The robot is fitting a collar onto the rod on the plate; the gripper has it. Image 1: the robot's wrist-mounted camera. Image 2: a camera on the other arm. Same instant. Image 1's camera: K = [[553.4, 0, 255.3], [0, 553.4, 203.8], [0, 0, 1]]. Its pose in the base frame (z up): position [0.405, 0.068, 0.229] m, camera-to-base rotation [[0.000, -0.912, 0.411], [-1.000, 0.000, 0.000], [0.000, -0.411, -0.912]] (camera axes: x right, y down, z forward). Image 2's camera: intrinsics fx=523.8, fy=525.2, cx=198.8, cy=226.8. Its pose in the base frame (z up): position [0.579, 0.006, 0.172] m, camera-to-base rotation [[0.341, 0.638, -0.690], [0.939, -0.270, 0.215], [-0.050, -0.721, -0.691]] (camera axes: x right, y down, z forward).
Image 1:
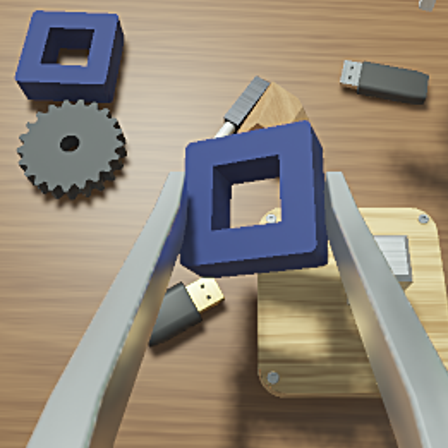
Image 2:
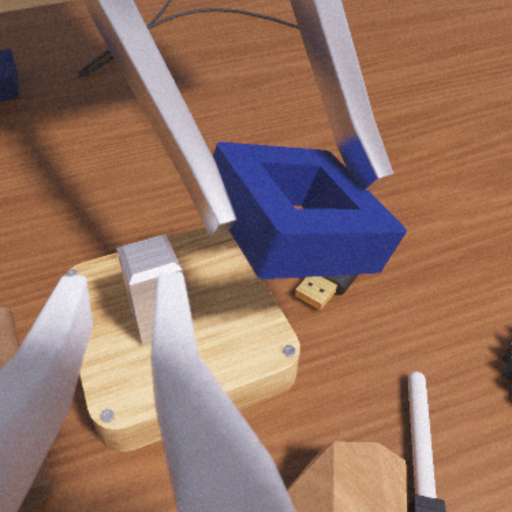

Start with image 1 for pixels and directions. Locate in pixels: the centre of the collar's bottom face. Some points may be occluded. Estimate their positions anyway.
(262, 210)
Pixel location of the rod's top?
(386, 256)
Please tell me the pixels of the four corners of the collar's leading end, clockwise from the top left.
(205, 163), (322, 142), (329, 266), (200, 280)
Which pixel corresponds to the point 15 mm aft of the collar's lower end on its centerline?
(245, 193)
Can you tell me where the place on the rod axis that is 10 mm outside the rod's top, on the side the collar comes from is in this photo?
(393, 245)
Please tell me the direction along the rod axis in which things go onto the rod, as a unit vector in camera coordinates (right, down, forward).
[0.00, 0.41, 0.91]
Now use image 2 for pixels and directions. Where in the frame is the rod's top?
(147, 254)
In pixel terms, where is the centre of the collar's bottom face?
(288, 227)
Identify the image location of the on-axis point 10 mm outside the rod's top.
(143, 231)
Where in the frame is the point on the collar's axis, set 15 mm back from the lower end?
(308, 186)
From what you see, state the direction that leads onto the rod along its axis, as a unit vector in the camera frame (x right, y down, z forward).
[0.05, 0.72, 0.69]
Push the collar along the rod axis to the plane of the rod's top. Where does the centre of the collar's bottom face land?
(287, 245)
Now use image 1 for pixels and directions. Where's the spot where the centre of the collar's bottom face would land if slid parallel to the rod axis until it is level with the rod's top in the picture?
(261, 219)
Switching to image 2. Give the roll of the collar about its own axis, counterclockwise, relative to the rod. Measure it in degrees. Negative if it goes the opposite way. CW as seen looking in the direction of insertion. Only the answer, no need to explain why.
0
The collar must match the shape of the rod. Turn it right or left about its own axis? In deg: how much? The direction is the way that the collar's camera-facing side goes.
0 degrees
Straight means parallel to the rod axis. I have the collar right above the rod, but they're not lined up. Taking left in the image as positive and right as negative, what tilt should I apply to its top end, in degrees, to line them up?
19°
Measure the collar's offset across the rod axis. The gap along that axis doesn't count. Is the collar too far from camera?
Yes
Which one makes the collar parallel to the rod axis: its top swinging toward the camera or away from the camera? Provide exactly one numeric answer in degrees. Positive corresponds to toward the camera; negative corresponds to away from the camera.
+8
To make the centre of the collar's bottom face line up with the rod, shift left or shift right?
left
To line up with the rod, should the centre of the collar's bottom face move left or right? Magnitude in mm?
left, 43.8 mm
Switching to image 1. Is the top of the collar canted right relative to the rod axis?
no
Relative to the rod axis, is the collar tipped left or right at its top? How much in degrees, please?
left, 19 degrees
